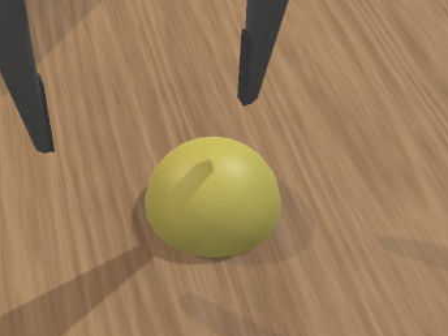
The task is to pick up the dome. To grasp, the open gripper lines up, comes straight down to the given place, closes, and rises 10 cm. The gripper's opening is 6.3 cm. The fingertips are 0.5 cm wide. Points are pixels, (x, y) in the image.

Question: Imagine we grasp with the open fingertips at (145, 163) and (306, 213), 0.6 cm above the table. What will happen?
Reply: It's held firmly, and lifts cleanly.
